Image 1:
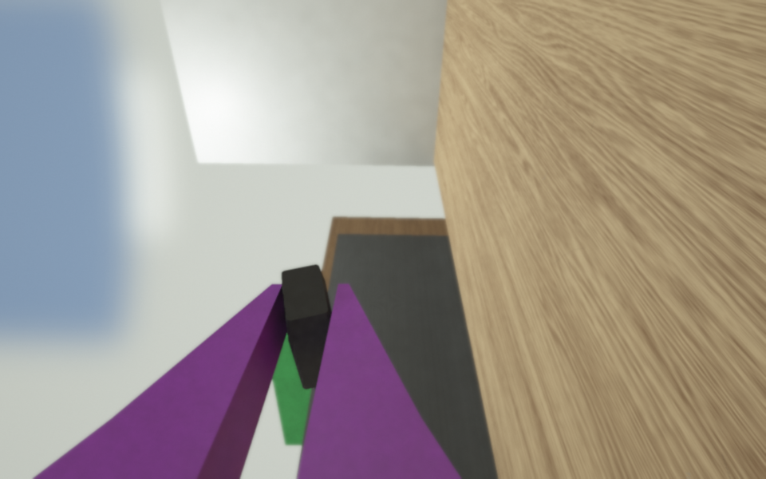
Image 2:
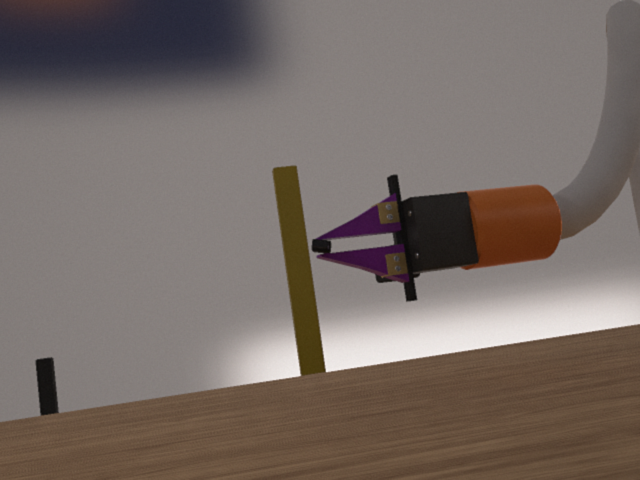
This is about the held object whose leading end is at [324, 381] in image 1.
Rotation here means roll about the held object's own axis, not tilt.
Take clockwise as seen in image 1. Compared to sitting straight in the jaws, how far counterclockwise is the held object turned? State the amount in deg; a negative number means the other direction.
+15
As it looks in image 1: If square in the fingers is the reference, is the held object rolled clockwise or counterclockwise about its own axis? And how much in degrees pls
Counterclockwise, 15 degrees
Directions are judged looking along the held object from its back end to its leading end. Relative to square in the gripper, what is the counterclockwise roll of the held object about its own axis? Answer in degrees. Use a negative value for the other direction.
+15
